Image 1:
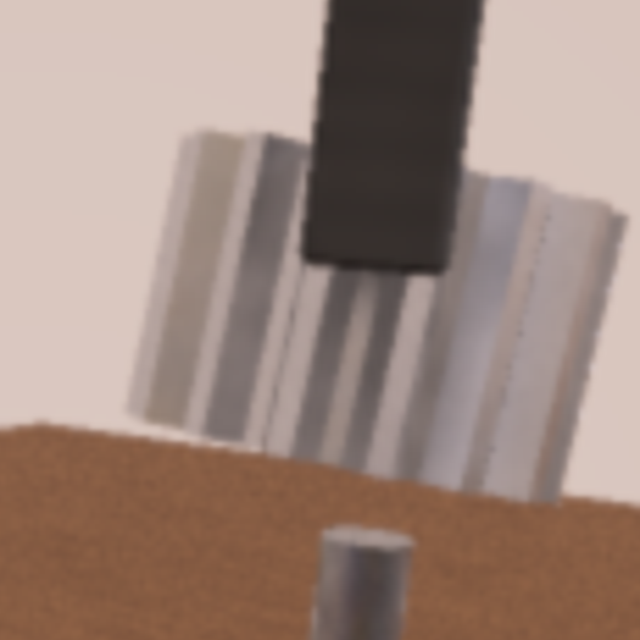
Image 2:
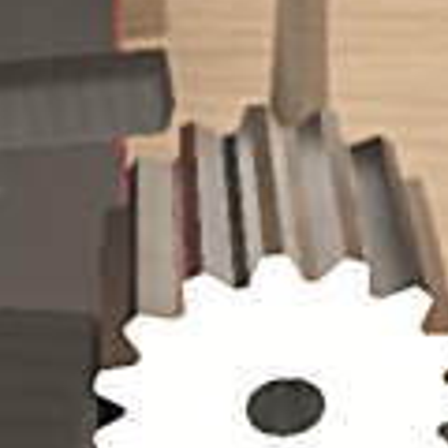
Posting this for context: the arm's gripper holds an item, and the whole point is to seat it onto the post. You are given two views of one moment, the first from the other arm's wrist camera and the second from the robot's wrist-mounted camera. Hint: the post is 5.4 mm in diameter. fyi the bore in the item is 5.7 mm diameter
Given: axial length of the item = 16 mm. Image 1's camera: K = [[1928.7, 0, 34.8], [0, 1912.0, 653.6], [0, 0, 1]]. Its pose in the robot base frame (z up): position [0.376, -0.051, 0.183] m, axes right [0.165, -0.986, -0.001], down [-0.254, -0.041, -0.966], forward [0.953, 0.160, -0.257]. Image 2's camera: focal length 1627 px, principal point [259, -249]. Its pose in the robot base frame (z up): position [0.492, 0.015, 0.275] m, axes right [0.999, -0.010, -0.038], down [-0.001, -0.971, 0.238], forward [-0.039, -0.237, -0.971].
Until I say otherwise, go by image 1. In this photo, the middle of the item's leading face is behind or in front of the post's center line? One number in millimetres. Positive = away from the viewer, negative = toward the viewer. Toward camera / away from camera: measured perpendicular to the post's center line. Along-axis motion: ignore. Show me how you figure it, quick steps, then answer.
Image 1: leading end at [338, 457], post at [368, 537]
Image 2: leading end at [266, 241], post at [296, 229]
Let g be the gap along the axis, d the offset away from image 1's camera, and s the offset to the right in image 1
s ≈ -2.3 mm
In image 1 it looks 4.4 mm out along the axis: 0.98 g + 0.19 d = 4.4
In image 2 it looks -2.2 mm across the axis (right is positive): 1.0 d + 0.01 s = -2.2
Solving: g = 4.9 mm, d = -2.2 mm
Final answer: -2.2
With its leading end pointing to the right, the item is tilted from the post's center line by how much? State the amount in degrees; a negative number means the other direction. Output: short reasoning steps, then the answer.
Leading end at [338, 457]
10 mm back along its center line: [377, 285]
If it were straight, that would be at [359, 282]
The difference has a component of 17.8 px to the right
At about 17.92 px/mm, that's 17.8 / 17.92 = 1.0 mm
Its back end leans asin(1.0 / 10) = 6° that way, so its leading end points to the left
Final answer: -6
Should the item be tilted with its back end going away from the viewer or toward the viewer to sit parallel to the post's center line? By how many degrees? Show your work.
If it were straight, the item would be seen about 81° from end-on
It's seen about 87° from end-on
Its back end leans 87 - 81 = 6° away from the viewer, so its leading end points toward the viewer
Final answer: 6° toward
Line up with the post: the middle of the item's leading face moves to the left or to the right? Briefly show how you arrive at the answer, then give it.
Leading end at [338, 457], post at [368, 537]
Gap along the axis ≈ 4.9 mm
Pushed straight on, it lands at [328, 540]
Its miss has a component of 39.1 px to the left
Scale that way ≈ 17.23 px/mm
Offset = 39.1 / 17.23 = 2.3 mm
Final answer: Right
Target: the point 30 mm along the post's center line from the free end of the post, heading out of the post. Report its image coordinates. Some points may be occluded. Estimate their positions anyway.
[435, 9]
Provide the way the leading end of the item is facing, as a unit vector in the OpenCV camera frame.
[-0.19, 0.97, 0.18]
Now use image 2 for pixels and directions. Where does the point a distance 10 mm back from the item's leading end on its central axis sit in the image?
[278, 339]
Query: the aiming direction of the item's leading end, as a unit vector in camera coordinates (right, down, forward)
[-0.07, -0.41, 0.91]
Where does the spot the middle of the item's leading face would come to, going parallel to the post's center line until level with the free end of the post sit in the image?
[268, 203]
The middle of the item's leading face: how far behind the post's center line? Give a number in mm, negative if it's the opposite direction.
-2.2
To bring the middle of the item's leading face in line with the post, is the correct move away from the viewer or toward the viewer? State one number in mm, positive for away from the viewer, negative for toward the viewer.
+2.2
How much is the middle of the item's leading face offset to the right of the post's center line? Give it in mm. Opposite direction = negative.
-2.2
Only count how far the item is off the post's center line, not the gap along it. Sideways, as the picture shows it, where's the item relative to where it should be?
Too far left
